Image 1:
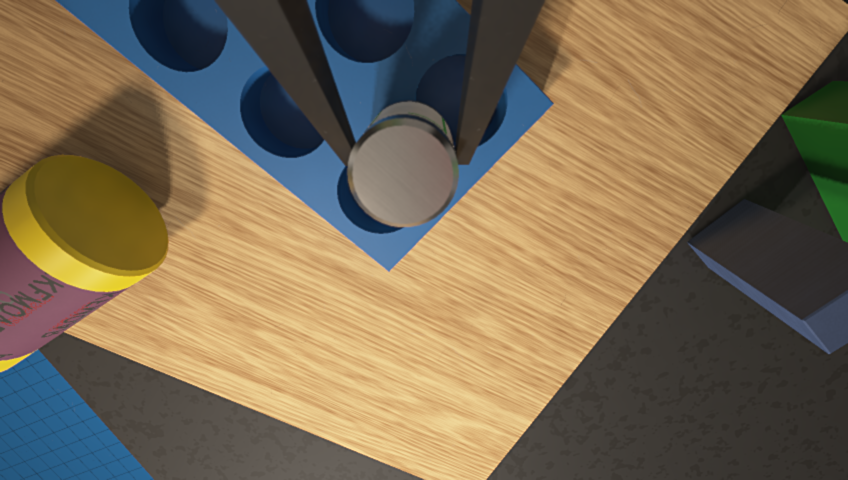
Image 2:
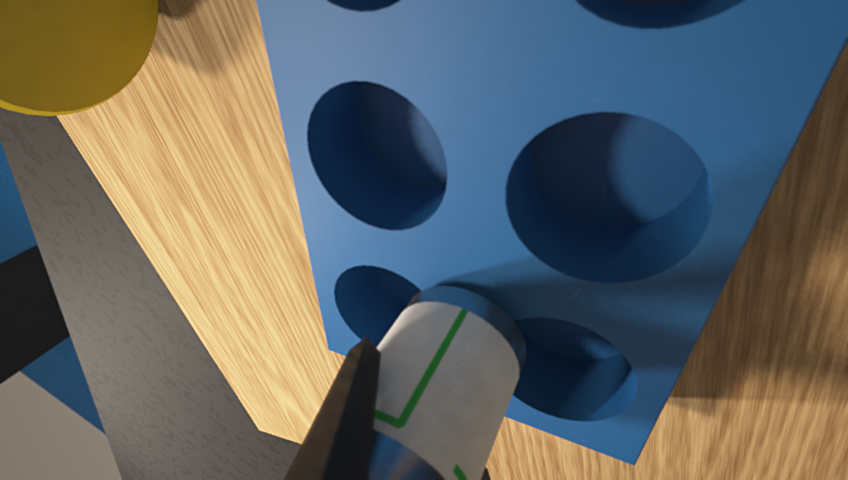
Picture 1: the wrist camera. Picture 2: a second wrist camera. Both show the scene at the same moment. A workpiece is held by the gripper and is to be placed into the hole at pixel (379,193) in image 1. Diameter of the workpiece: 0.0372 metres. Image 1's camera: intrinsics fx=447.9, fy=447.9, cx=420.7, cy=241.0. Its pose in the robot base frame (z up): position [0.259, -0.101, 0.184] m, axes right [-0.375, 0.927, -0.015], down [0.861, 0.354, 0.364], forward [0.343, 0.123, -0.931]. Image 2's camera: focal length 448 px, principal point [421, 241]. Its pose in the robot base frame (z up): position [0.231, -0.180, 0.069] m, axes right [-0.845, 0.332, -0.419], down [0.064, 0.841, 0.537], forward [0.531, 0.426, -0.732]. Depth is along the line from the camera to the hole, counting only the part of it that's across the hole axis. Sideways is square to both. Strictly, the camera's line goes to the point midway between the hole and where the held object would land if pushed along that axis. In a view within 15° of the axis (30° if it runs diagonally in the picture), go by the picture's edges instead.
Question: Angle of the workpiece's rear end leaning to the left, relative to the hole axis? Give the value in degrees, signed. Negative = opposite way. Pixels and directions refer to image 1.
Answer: 0.1

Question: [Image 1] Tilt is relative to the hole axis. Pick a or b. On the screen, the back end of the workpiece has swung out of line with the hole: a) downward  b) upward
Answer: a

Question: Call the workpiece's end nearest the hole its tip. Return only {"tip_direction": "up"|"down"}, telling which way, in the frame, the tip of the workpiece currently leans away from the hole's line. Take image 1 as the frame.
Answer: {"tip_direction": "up"}

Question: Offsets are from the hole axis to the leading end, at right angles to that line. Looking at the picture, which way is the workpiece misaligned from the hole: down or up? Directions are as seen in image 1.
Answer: Up
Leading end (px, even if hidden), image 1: [409, 142]
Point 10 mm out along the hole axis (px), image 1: [377, 199]
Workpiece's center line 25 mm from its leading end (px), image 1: [407, 154]
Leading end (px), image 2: [466, 331]
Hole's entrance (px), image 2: [386, 316]
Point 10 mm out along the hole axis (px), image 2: [371, 337]
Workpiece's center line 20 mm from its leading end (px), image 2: [437, 383]
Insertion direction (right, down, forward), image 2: [0.42, -0.54, 0.73]
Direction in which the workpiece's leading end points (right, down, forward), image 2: [0.44, -0.55, 0.71]
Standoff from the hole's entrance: 0.7 mm
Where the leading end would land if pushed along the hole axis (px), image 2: [466, 329]
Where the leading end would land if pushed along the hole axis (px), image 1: [409, 142]
